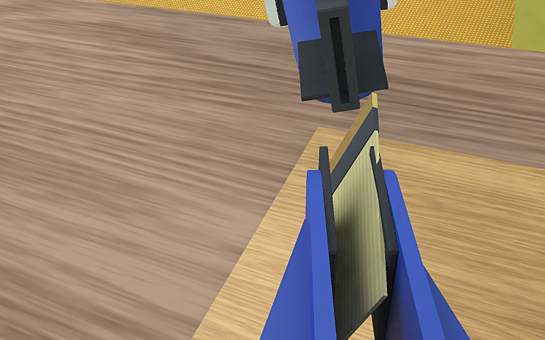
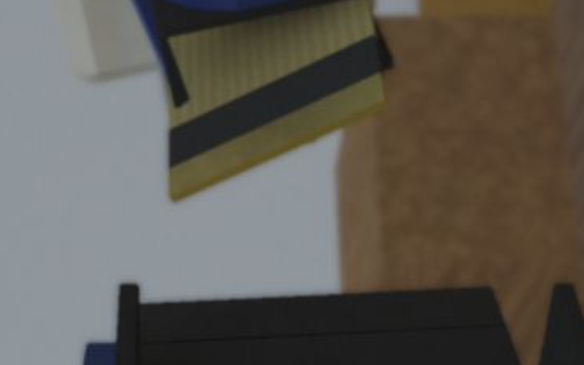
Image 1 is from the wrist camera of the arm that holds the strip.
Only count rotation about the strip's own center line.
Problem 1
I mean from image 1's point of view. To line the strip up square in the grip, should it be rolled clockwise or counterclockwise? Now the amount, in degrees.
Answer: Counterclockwise, 20 degrees
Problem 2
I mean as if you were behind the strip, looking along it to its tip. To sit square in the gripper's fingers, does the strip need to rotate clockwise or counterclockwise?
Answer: Counterclockwise
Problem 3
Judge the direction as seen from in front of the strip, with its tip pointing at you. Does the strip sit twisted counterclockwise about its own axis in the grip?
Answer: Yes
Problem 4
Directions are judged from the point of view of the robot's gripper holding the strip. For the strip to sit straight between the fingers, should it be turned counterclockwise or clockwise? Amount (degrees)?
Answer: Counterclockwise, 20 degrees
